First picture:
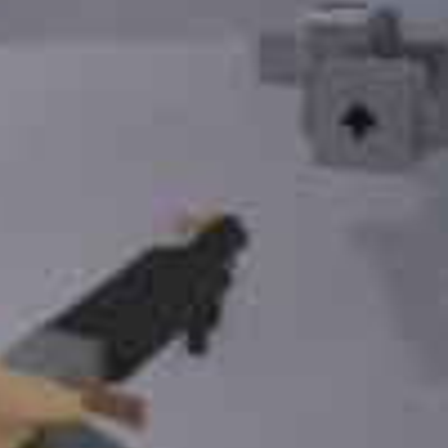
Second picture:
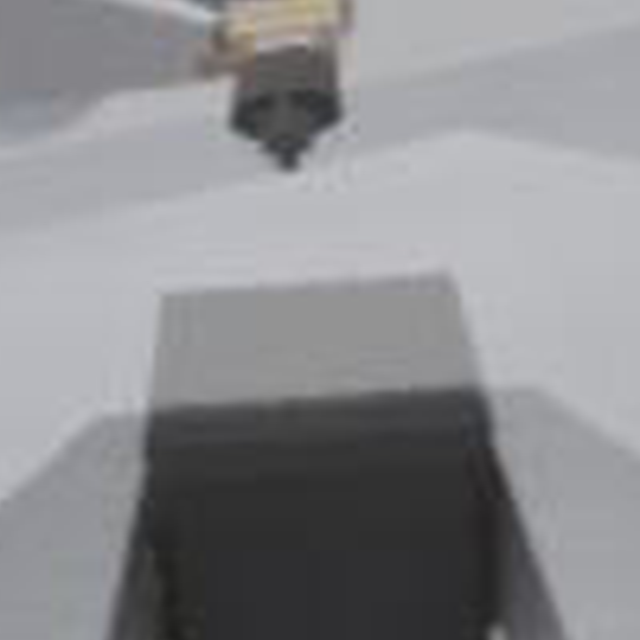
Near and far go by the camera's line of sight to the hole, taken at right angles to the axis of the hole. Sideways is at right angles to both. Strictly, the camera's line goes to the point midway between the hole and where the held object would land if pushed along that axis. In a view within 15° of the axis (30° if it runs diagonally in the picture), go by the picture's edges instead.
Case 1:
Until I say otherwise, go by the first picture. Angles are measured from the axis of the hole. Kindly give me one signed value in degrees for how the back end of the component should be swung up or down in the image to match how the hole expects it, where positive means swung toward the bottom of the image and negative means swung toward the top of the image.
-4°

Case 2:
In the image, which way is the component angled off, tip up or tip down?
Tip up

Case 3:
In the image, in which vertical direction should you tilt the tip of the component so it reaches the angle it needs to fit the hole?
Down

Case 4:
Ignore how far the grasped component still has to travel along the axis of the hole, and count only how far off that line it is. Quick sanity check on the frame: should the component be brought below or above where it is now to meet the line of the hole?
Above

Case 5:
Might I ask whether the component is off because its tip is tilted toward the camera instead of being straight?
Yes
